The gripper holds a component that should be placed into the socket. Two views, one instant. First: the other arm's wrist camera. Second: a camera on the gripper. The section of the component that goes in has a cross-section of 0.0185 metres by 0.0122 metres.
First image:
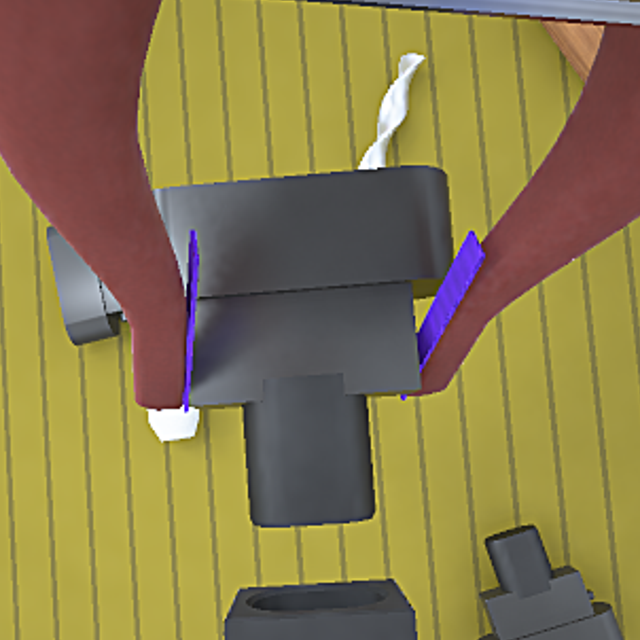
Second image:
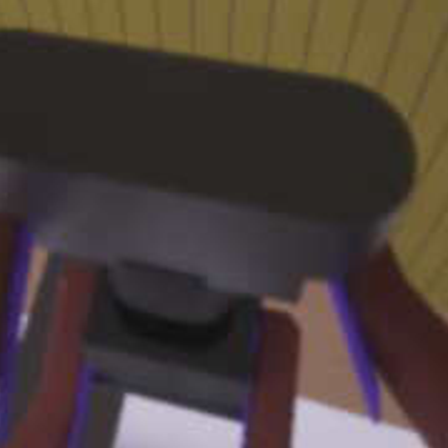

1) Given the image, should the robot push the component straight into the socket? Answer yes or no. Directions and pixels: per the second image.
Yes. It's lined up and straight, so push it straight in.
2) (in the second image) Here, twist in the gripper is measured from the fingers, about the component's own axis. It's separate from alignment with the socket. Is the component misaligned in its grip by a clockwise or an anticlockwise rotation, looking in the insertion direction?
Clockwise
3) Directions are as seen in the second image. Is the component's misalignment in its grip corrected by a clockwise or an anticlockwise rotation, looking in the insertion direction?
Anticlockwise
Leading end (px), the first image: [313, 520]
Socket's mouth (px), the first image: [317, 596]
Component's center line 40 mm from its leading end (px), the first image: [293, 251]
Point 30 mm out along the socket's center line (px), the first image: [302, 392]
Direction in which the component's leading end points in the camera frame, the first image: [0.07, 1.00, -0.04]
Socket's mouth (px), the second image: [173, 295]
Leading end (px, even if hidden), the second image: [173, 272]
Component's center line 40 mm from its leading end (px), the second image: [163, 153]
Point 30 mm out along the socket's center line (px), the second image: [167, 224]
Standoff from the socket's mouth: 11 mm
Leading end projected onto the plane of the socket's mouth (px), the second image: [175, 295]
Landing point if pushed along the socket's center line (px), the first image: [318, 596]
